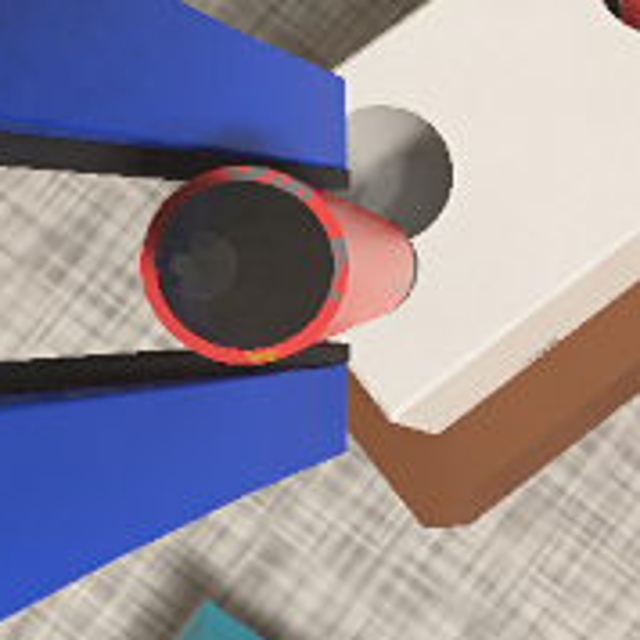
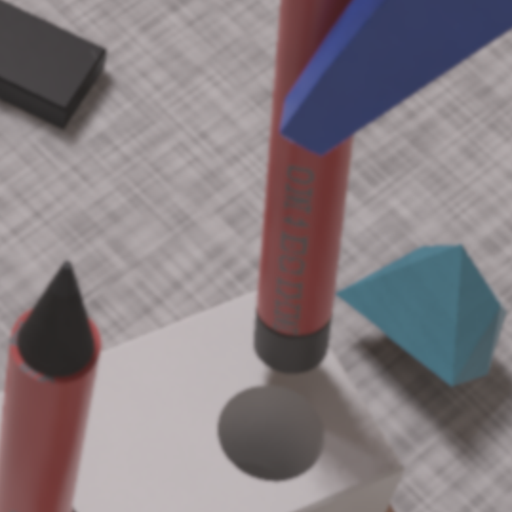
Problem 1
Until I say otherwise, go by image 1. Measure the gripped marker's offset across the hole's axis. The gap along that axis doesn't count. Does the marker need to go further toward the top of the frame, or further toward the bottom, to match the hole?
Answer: Further toward the top
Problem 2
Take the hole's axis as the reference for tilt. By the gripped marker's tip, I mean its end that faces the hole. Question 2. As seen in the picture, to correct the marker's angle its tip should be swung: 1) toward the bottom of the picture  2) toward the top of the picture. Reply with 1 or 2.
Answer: 1
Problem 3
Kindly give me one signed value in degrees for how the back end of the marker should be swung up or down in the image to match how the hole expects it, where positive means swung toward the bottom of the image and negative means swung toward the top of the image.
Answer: -9°
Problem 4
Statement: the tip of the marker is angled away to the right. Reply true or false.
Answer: false
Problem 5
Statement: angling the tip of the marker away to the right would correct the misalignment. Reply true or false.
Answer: true
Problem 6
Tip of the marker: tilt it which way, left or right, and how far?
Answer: 7° to the right
